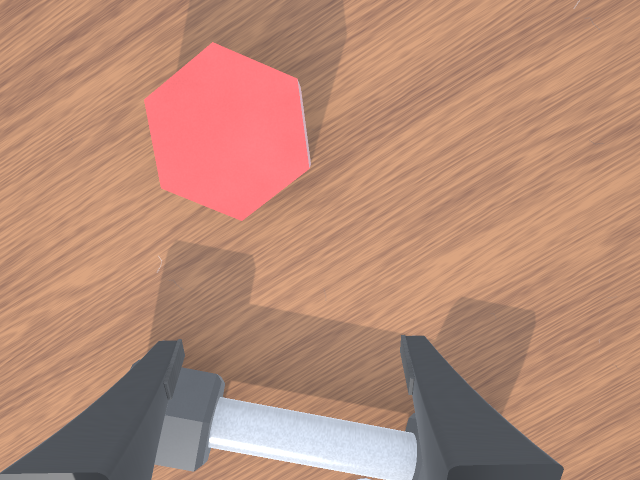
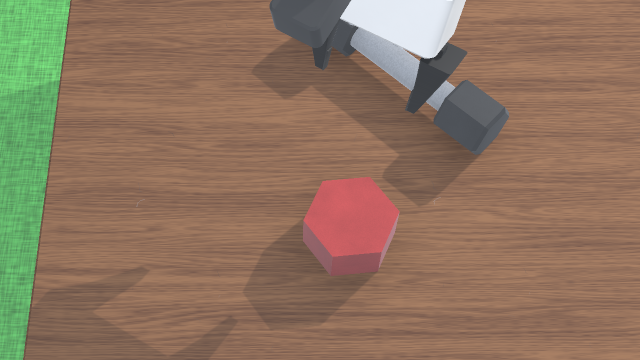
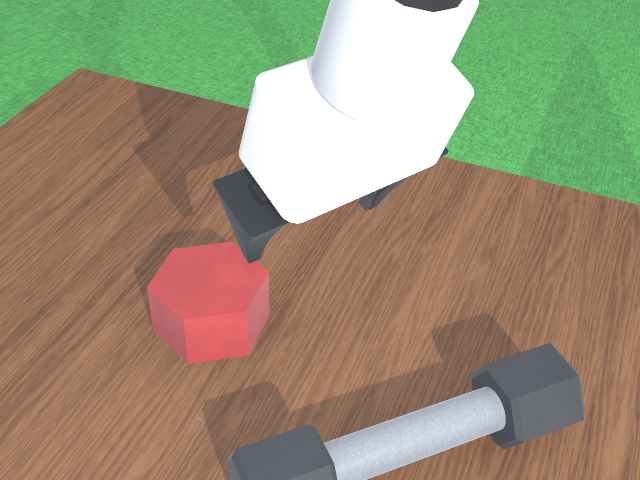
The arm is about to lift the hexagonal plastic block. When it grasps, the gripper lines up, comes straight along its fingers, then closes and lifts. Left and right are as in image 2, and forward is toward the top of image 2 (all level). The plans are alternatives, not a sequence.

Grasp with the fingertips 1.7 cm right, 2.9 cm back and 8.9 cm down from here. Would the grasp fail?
Yes.

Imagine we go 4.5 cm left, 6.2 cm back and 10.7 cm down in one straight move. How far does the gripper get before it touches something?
About 8.2 cm
